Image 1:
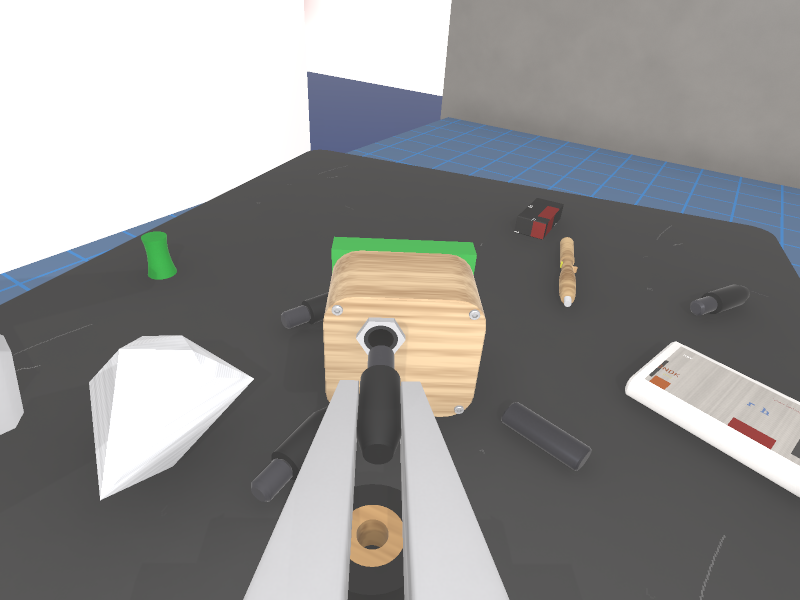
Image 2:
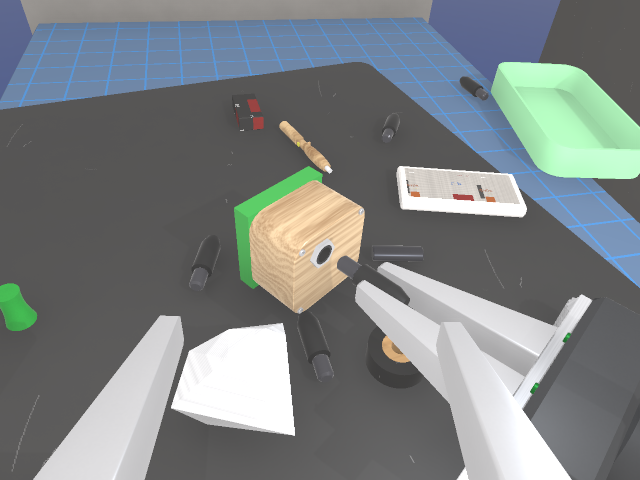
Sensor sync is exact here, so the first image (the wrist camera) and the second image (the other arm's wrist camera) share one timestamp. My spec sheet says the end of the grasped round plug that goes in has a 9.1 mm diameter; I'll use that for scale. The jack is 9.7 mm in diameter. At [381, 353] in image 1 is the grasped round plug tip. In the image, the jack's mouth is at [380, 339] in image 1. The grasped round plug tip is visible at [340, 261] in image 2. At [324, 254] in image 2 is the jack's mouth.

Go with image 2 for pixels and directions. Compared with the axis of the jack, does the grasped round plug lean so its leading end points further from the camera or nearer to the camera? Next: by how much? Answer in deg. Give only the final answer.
0°
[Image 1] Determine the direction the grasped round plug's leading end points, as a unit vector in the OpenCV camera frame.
[-0.01, -0.55, 0.83]
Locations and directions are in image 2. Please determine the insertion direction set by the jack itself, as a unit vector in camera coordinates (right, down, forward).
[-0.75, -0.49, 0.45]
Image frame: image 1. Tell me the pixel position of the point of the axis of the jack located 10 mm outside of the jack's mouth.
[380, 356]
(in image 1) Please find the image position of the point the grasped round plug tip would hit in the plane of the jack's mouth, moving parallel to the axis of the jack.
[381, 332]
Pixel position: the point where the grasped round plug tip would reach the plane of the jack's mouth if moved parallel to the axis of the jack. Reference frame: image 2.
[324, 250]
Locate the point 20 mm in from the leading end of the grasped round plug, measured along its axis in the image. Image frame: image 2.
[368, 280]
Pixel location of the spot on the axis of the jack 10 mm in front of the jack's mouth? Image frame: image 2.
[337, 263]
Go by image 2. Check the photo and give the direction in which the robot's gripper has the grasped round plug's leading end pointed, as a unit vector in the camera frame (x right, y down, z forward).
[-0.74, -0.49, 0.46]
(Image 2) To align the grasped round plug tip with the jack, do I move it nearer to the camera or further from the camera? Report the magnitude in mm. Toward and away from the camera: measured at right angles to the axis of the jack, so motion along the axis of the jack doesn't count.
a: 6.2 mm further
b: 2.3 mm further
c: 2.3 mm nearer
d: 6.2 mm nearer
b
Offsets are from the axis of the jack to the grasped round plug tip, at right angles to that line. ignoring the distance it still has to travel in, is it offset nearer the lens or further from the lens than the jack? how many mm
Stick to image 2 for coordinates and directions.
nearer the lens, 2.3 mm
